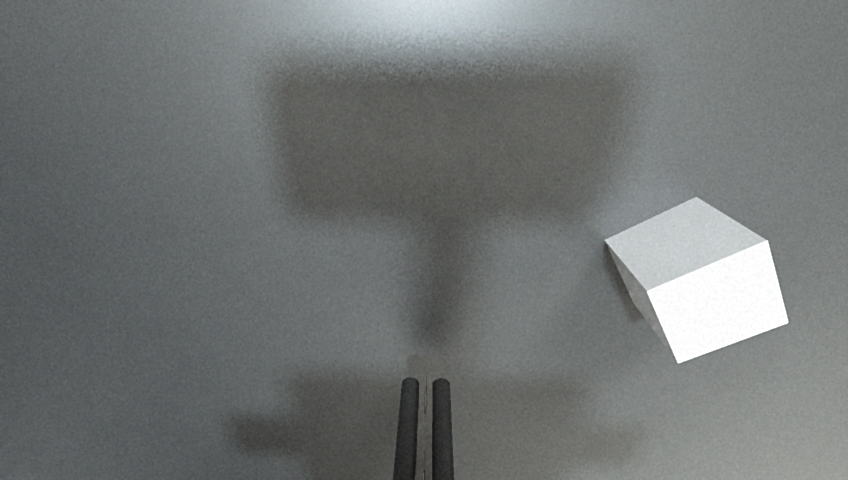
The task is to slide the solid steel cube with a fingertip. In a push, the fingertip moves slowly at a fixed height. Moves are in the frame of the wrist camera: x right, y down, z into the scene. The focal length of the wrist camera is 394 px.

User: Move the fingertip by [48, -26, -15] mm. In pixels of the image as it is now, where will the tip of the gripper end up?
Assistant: [657, 292]

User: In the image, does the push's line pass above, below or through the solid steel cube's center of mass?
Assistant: Through it

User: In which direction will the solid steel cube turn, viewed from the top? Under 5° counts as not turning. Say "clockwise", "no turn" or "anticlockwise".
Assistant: no turn
